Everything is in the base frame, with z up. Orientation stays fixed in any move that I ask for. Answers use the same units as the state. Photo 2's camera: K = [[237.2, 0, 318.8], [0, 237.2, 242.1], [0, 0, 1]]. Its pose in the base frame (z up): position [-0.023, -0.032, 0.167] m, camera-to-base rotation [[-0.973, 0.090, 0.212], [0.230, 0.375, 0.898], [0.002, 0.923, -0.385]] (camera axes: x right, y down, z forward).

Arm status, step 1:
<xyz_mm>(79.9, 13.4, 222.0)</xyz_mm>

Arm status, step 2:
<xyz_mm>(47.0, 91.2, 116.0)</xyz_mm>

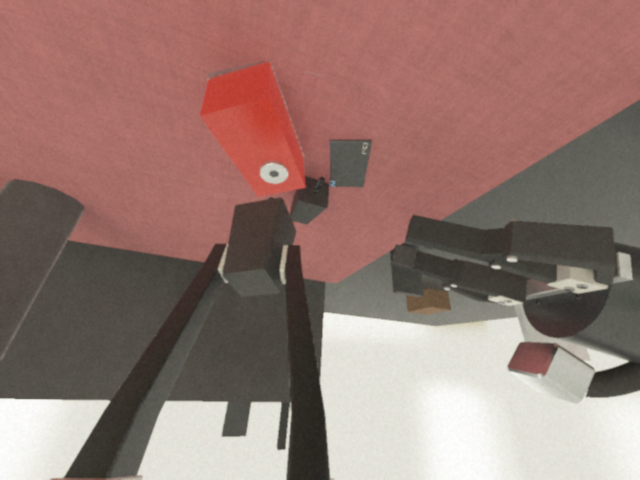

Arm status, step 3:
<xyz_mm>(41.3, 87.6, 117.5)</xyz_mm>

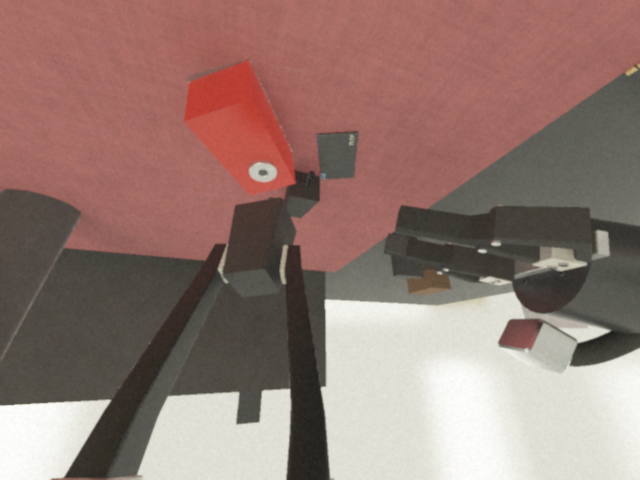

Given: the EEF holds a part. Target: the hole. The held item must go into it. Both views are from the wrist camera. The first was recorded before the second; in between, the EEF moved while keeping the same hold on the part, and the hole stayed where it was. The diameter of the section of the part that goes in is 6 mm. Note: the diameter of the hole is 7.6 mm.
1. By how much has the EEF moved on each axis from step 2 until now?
(-5.7, -3.6, 1.5)
